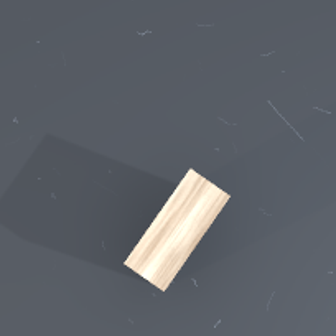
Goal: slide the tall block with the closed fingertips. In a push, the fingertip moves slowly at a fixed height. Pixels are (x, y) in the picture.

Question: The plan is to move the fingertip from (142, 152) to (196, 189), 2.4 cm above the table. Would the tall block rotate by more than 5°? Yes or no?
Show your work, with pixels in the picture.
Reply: In the picture, it goes mostly right.
The center of mass is at (175, 234).
The push's line passes above the center of mass.
Pushing right, above the center of mass, turns it clockwise.
Answer: Yes
